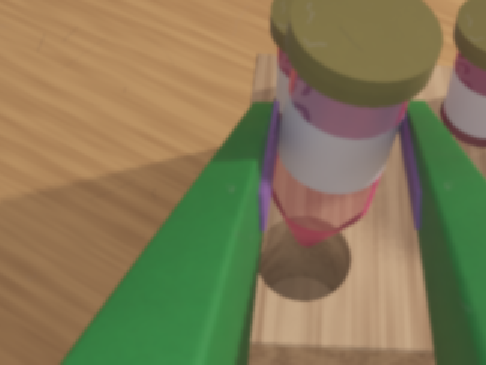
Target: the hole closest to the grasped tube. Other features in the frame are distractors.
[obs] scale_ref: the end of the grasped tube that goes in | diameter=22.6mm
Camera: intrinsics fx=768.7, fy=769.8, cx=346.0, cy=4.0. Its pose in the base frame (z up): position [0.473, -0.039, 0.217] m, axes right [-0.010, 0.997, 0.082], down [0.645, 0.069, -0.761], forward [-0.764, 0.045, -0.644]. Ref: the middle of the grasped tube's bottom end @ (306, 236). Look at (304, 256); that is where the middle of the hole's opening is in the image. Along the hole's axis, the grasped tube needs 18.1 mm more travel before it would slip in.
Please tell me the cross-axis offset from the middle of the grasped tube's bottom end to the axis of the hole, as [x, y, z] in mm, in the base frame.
[-5.7, -0.1, 0.0]
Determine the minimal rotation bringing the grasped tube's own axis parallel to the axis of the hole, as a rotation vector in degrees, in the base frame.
[6, -1, 0]
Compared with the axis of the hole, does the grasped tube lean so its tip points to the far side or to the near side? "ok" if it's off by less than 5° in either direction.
ok
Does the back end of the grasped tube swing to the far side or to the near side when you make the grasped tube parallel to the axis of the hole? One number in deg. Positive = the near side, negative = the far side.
-1
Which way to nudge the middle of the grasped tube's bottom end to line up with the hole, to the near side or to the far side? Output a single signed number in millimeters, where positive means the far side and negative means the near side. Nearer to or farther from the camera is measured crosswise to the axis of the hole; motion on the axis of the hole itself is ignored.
5.7
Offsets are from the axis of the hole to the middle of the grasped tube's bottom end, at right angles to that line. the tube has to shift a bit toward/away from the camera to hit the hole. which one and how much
away, 5.7 mm
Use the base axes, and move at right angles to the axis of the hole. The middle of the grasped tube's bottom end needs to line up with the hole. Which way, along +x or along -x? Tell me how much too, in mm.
5.7 mm -x
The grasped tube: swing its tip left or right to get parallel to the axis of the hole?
Right
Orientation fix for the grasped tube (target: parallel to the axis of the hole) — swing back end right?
No
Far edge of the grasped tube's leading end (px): (307, 225)
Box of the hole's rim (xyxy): [256, 216, 351, 301]
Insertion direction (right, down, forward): [-0.08, 0.76, 0.64]
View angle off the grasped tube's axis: 32°
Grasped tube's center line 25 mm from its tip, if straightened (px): (312, 168)
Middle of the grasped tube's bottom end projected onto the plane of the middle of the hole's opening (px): (303, 277)
